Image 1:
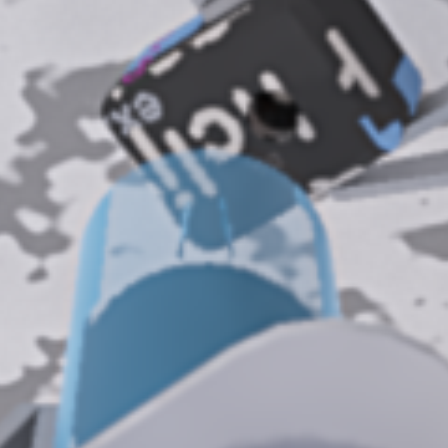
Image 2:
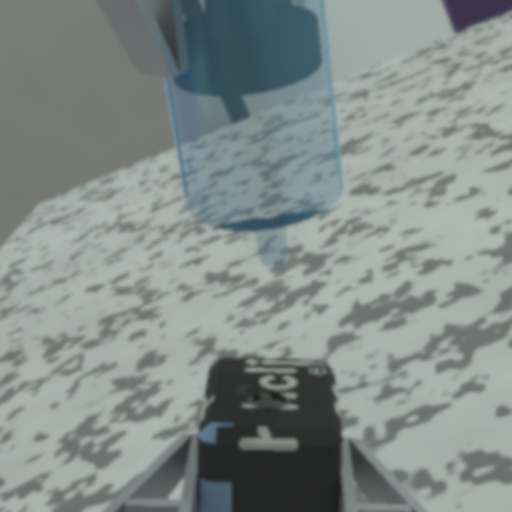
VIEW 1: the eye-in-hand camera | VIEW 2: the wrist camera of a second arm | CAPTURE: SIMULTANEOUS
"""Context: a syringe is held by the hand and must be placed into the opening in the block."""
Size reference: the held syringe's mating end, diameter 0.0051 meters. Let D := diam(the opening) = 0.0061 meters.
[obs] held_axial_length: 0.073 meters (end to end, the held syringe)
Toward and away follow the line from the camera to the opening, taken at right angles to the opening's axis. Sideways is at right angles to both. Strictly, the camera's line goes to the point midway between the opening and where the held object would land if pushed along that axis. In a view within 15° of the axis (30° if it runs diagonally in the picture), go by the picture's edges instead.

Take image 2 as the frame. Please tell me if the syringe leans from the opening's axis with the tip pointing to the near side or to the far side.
far side
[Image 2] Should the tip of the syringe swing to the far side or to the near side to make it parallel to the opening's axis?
near side
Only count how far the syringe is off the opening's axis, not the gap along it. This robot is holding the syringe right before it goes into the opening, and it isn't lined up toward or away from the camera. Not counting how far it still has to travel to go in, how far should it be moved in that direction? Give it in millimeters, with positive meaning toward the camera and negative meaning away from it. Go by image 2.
+1.8 mm
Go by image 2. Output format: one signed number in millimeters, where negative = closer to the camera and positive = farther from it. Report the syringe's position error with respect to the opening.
1.8
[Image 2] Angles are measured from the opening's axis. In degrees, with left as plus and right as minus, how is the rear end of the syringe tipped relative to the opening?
+8°
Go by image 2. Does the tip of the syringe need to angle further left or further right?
Further left
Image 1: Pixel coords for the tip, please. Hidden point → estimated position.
(205, 212)
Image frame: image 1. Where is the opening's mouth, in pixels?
(273, 115)
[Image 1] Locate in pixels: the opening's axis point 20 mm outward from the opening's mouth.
(225, 197)
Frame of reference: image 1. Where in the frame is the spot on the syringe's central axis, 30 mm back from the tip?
(205, 372)
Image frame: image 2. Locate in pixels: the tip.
(273, 259)
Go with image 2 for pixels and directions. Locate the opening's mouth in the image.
(269, 400)
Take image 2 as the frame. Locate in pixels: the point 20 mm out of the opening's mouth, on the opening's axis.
(272, 275)
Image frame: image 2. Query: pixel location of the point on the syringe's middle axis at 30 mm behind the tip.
(248, 74)
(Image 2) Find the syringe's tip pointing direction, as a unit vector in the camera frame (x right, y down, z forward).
[0.12, 0.91, 0.39]
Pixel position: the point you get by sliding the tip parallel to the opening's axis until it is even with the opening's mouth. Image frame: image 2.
(270, 395)
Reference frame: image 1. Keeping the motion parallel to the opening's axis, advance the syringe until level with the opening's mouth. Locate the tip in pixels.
(259, 121)
